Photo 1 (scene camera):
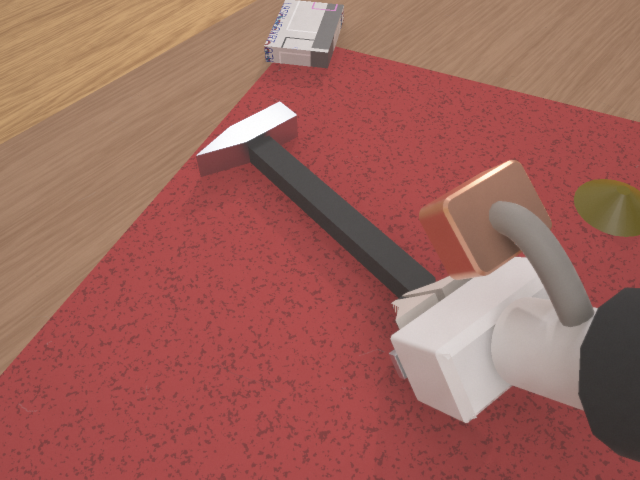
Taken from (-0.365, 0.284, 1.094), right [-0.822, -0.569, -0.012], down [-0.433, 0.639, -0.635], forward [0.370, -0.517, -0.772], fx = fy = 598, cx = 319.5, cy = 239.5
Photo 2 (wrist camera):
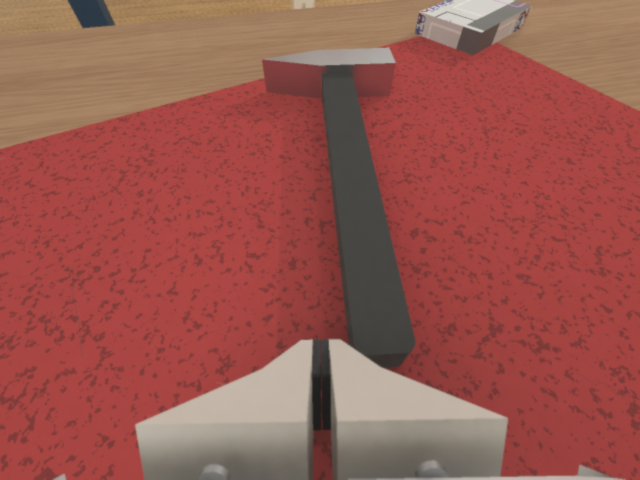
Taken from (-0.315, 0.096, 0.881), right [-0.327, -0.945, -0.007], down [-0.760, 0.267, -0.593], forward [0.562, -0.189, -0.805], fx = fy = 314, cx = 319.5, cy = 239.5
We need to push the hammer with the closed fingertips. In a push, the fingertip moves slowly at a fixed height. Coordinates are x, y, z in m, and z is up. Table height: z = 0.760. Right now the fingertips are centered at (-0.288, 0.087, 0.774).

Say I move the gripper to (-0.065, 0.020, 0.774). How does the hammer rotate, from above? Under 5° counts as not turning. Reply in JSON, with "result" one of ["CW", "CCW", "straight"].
{"result": "CW"}
